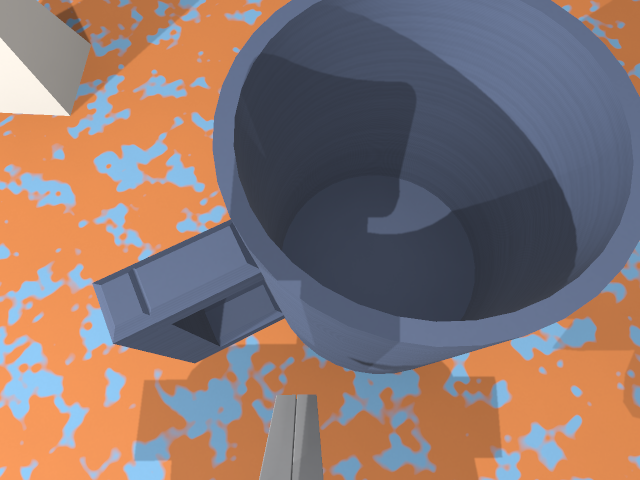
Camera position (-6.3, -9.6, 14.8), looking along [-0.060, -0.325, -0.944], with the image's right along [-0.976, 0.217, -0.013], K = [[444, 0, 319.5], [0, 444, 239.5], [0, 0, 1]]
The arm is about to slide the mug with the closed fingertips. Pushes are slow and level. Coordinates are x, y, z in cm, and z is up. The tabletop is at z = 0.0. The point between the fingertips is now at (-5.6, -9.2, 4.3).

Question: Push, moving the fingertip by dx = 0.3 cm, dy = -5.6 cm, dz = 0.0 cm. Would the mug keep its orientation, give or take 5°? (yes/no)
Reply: no
